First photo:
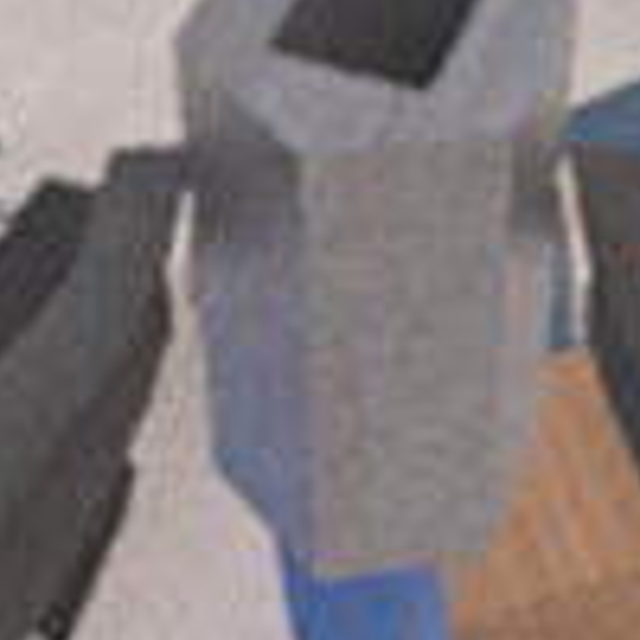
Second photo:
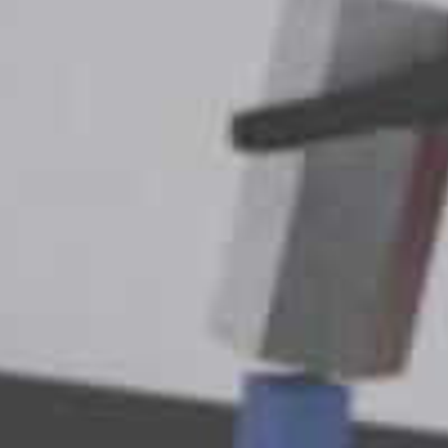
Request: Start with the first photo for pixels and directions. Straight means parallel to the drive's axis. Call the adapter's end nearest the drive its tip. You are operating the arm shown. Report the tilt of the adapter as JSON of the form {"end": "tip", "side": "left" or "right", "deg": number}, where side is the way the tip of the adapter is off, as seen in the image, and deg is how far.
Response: {"end": "tip", "side": "left", "deg": 4}

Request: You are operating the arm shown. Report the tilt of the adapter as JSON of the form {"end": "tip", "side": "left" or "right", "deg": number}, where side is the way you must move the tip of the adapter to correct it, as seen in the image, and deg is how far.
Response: {"end": "tip", "side": "right", "deg": 4}

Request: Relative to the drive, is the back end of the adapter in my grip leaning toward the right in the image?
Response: Yes

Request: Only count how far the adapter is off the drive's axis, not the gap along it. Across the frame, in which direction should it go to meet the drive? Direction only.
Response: left

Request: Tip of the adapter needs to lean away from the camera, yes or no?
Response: No

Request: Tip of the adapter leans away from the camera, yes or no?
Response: Yes

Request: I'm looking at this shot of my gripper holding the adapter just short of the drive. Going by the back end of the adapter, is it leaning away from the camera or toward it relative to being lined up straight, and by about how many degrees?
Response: Toward the camera, 5°
